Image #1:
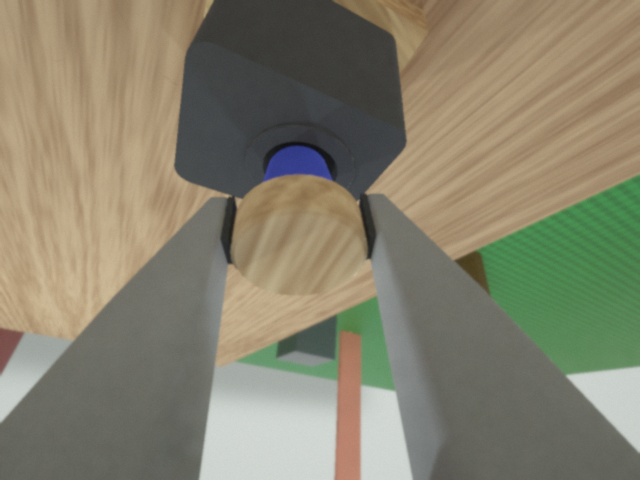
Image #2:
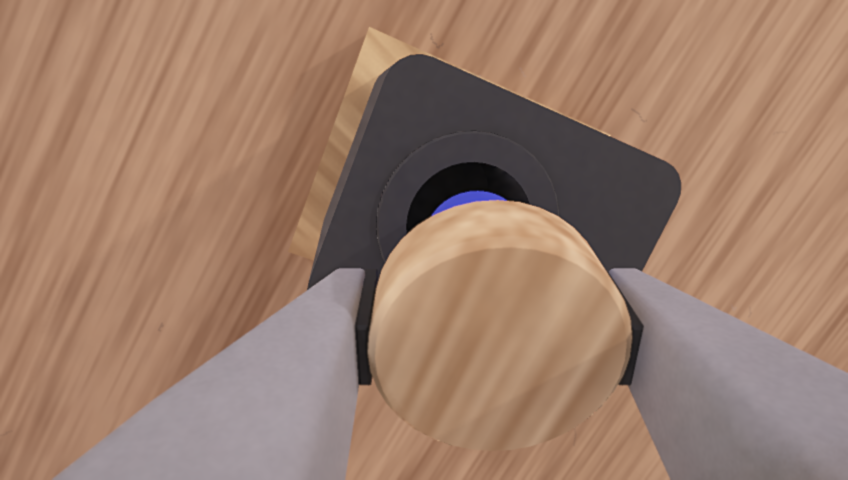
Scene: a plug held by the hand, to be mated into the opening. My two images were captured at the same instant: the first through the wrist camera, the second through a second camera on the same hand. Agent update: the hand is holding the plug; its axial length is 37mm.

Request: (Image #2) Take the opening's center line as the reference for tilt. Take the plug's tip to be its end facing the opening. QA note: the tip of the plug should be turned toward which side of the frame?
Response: Left

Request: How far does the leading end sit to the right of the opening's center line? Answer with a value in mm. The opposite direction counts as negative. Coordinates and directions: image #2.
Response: 1

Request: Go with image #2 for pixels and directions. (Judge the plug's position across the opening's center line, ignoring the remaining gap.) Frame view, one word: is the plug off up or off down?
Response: down

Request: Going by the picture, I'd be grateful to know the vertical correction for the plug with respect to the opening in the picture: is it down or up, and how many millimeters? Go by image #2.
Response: Up, 2 mm

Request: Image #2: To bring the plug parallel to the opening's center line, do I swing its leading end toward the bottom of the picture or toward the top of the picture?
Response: Down

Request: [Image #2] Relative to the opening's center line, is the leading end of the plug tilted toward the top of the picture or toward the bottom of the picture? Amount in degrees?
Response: 9.8° up
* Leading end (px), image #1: (297, 171)
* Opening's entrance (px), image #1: (300, 171)
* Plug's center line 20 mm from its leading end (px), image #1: (298, 213)
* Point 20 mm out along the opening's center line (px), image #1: (293, 218)
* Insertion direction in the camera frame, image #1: [0.07, -0.84, 0.54]
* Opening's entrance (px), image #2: (470, 226)
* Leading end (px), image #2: (474, 237)
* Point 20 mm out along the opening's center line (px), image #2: (495, 256)
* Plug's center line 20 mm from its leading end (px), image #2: (485, 290)
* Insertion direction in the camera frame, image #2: [-0.13, -0.27, 0.96]
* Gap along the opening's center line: 2 mm
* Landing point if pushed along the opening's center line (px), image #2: (472, 235)
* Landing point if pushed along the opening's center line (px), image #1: (298, 167)
